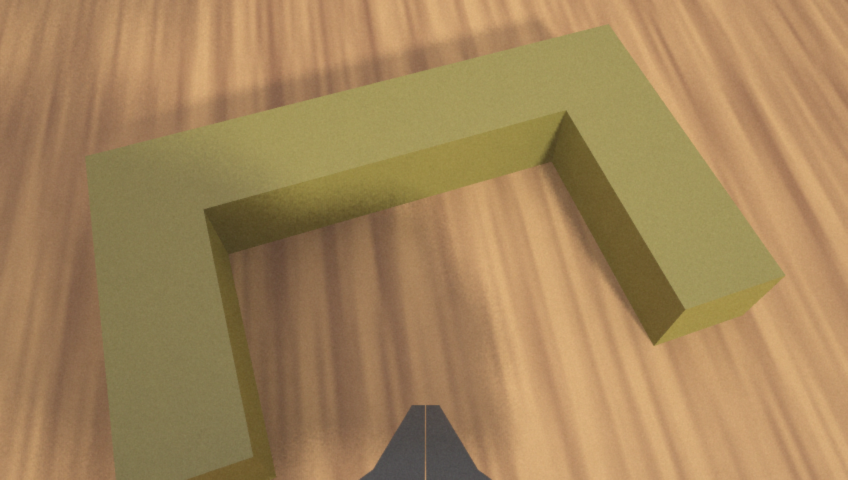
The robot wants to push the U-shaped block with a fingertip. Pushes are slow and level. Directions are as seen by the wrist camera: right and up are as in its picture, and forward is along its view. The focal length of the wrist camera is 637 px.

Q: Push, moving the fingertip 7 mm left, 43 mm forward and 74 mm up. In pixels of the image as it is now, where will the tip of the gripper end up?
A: (401, 113)

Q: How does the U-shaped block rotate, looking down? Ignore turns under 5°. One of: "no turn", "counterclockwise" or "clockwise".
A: no turn
